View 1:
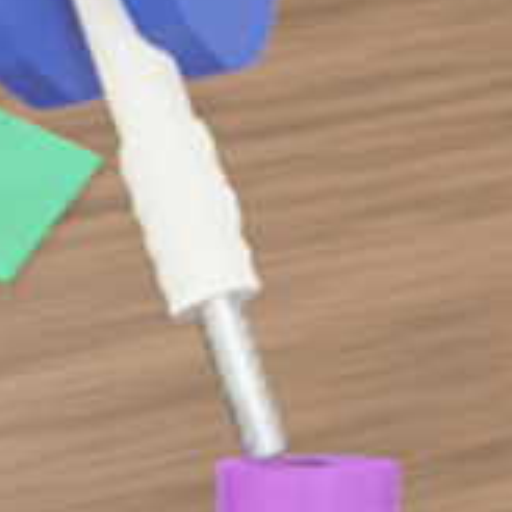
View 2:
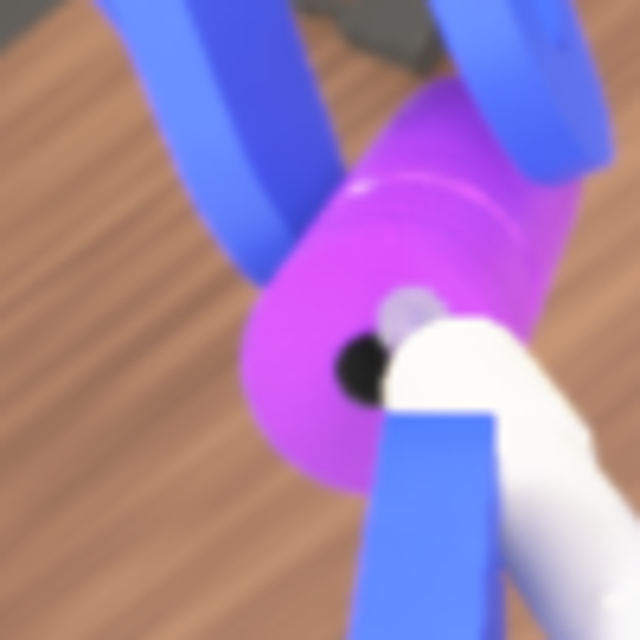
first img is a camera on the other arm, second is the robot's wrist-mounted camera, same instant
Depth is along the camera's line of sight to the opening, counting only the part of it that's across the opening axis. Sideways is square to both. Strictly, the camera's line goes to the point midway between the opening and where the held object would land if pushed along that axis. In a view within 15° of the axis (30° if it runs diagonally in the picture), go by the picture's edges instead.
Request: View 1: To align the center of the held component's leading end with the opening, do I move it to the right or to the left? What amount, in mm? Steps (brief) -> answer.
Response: Tip at [267, 456], opening at [308, 463]
Gap along the axis ≈ 0.7 mm
Pushed straight in, it lands at [267, 466]
Its miss has a component of 40.4 px to the left
Scale that way ≈ 12.09 px/mm
Offset = 40.4 / 12.09 = 3.3 mm
Answer: 3.3 mm right
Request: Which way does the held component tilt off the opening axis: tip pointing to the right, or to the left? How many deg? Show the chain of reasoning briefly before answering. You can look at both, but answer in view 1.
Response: Tip at [267, 456]
30 mm back along its center line: [143, 85]
If it were straight, that would be at [265, 46]
The difference has a component of 126.5 px to the left
At about 13.11 px/mm, that's 126.5 / 13.11 = 9.6 mm
Its back end leans asin(9.6 / 30) = 19° that way, so its tip points to the right
Answer: 19 deg right
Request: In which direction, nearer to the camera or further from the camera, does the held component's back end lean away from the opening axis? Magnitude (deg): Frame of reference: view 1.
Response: 8 deg further
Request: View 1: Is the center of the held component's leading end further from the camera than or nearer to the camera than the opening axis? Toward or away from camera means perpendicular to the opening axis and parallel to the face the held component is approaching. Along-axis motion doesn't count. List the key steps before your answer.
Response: View 1: tip at [267, 456], opening at [308, 463]
View 2: tip at [410, 319], opening at [374, 370]
Let g be the gap along the axis, d the offset away from view 1's camera, and s the offset to the right in view 1
s ≈ -3.3 mm
In view 1 it looks 0.5 mm out along the axis: 1.0 g + 0.09 d = 0.5
In view 2 it looks 0.4 mm across the axis (right is positive): 0.79 d - 0.61 s = 0.4
Solving: g = 0.7 mm, d = -2.0 mm
Answer: nearer
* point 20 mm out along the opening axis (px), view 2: [305, 500]
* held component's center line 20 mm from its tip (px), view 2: [493, 436]
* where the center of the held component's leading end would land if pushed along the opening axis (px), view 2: [412, 315]
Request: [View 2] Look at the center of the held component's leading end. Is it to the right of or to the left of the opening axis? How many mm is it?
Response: 0.4 mm right
